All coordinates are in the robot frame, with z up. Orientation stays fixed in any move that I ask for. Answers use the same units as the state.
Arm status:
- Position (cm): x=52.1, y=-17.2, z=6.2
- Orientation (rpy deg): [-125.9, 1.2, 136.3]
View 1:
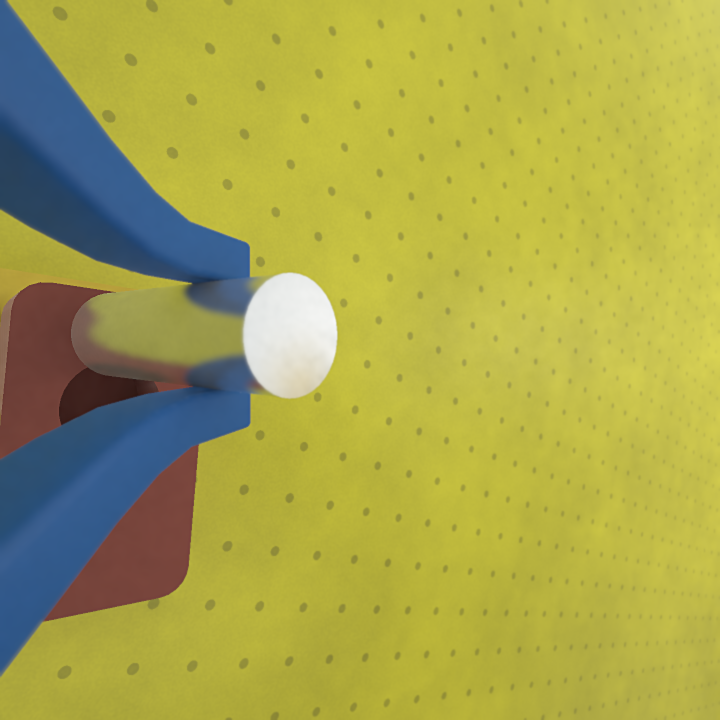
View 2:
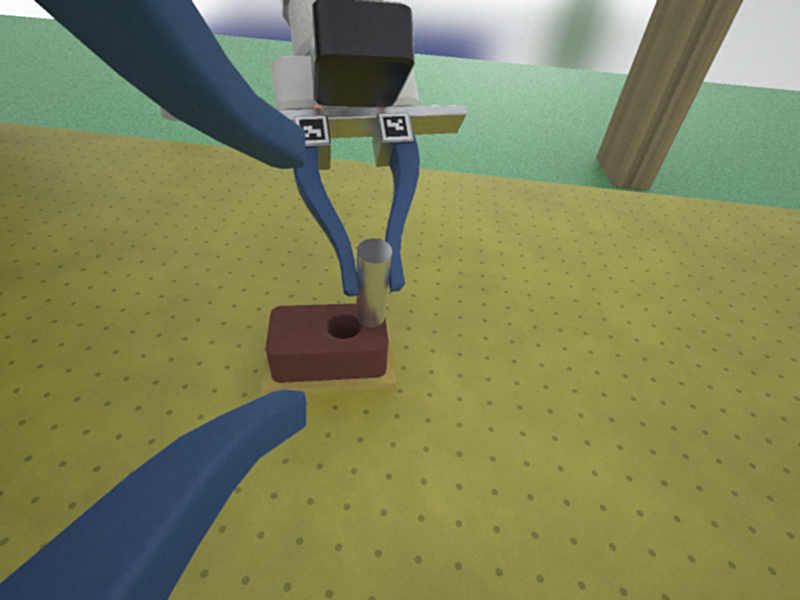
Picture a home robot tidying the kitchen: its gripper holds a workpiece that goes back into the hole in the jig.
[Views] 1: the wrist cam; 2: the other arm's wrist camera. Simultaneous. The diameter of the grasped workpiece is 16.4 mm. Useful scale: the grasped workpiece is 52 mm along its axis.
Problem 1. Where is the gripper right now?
x=52.1, y=-17.2, z=6.2
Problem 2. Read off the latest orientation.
[-125.9, 1.2, 136.3]
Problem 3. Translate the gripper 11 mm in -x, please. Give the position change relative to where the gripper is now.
x=-1.1, y=0.0, z=0.0
